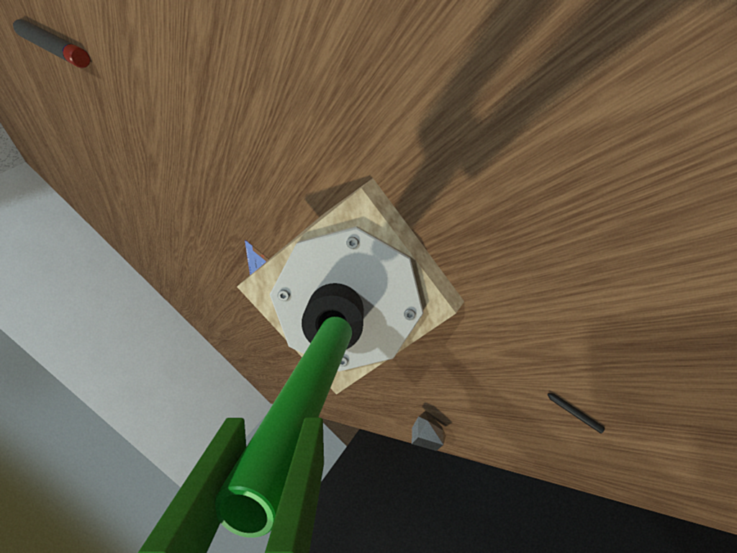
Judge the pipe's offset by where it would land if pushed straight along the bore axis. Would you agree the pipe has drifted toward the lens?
Yes

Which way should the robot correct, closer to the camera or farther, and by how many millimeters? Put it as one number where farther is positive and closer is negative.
+4.6 mm

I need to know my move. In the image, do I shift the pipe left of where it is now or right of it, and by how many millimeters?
Left of it, 2.5 mm

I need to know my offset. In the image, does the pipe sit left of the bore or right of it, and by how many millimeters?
Right of it, 2.5 mm

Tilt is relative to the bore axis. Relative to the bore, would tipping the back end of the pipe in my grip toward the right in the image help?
Yes

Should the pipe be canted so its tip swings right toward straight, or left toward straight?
Left
